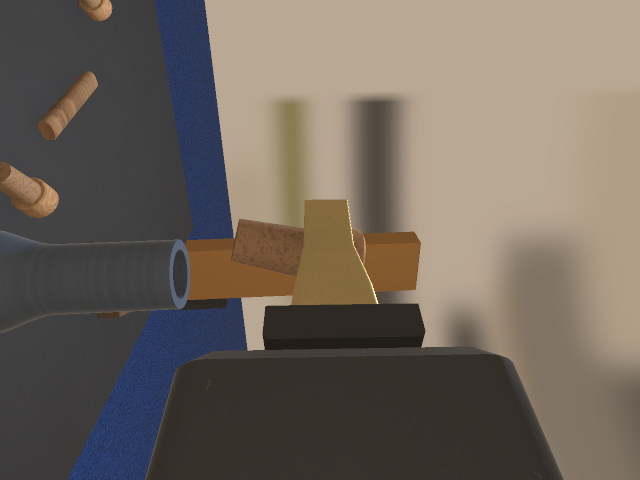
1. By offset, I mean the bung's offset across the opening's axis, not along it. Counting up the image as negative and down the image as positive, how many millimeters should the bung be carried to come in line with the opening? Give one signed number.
+11.0 mm
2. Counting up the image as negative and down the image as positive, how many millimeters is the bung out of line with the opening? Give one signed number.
-11.0 mm
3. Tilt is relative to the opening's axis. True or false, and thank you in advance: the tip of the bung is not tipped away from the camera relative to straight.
True
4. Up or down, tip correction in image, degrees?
Down 13°
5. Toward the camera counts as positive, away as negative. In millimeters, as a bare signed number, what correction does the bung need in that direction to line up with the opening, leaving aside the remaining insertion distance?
-10.0
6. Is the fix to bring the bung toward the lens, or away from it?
Away from the lens, 10.0 mm.
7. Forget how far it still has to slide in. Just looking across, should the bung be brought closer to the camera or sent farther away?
farther away
